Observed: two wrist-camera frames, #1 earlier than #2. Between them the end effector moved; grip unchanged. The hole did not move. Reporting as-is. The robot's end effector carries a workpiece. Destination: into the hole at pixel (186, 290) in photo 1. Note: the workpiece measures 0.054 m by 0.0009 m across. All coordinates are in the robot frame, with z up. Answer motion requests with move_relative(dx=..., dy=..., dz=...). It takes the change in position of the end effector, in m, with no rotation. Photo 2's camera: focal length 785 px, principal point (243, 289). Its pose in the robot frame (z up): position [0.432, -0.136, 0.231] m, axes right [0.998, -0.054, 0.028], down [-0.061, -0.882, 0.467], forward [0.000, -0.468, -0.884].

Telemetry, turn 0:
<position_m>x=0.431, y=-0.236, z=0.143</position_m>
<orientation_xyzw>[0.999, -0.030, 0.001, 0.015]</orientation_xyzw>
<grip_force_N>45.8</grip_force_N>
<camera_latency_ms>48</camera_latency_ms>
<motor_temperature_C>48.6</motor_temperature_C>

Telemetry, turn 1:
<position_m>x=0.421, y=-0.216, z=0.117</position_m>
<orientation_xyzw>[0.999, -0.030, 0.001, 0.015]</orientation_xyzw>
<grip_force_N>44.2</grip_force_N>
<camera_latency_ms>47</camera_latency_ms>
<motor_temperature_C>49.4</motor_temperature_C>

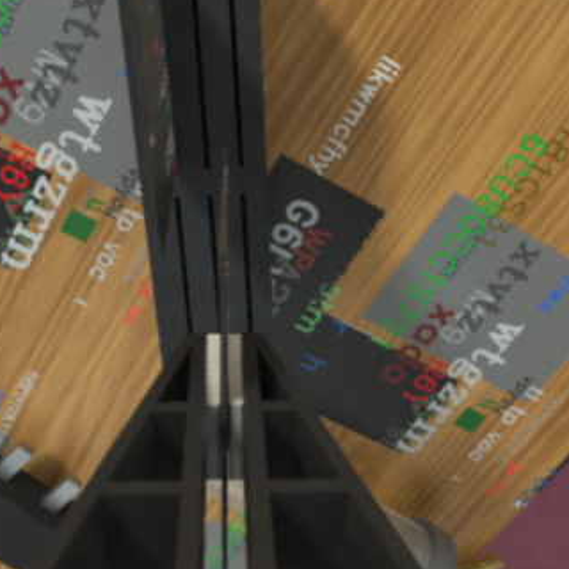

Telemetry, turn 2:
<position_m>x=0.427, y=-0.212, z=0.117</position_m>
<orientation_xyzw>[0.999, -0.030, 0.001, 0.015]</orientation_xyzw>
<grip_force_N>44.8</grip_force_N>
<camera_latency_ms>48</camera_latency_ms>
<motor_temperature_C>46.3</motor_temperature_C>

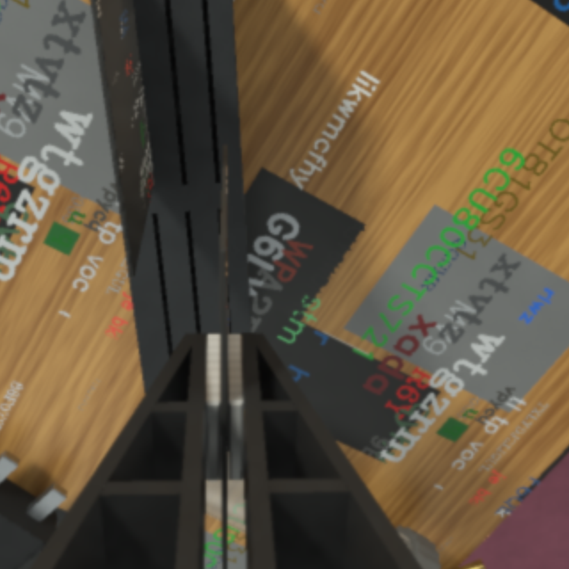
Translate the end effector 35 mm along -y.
move_relative(dx=0.000, dy=-0.035, dz=0.000)

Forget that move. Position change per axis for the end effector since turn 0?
x=-0.004, y=0.024, z=-0.026
